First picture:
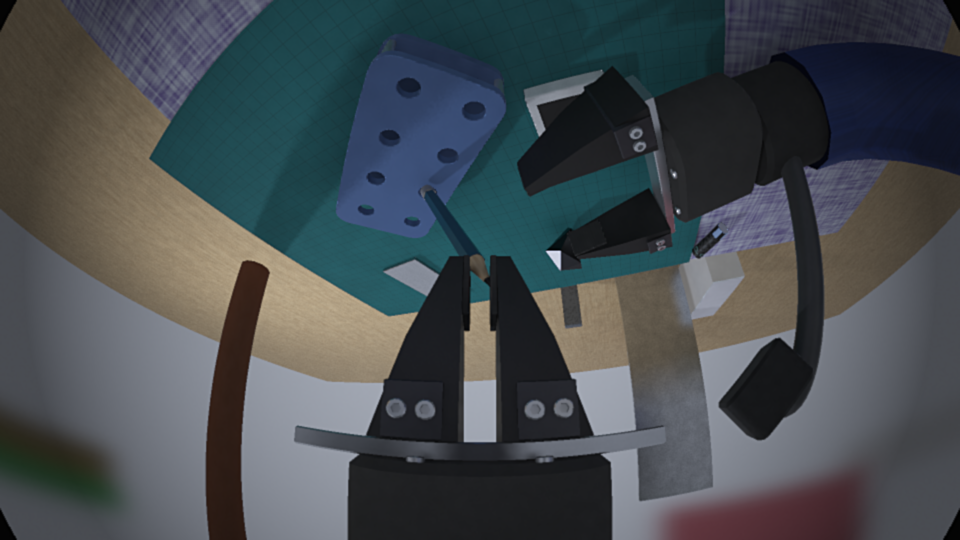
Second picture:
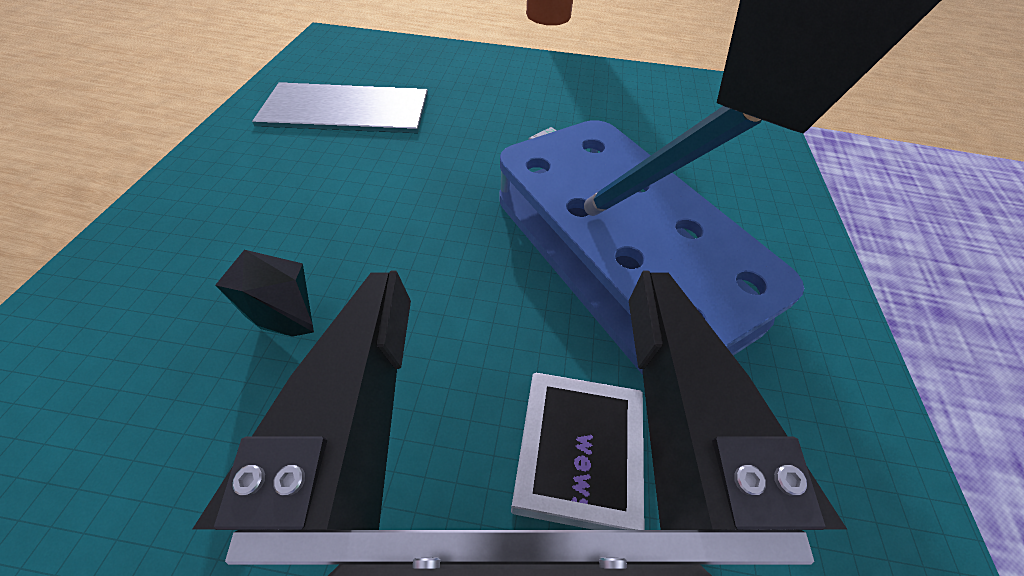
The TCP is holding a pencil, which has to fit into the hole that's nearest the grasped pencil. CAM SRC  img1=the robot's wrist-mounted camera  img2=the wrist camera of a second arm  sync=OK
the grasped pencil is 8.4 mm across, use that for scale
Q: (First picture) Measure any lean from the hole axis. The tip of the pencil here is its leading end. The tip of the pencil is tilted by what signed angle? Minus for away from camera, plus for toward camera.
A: -32°
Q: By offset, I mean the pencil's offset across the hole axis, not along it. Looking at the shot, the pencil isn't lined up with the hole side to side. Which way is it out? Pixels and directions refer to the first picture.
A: Left
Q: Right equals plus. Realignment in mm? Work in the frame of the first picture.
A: 0.9 mm
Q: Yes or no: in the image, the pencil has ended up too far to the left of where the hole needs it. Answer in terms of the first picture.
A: Yes
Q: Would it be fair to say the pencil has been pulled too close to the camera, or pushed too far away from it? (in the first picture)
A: pulled
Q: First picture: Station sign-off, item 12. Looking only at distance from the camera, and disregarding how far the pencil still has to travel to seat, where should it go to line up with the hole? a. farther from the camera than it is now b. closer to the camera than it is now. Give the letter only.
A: a
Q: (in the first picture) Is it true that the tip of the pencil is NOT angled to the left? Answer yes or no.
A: no
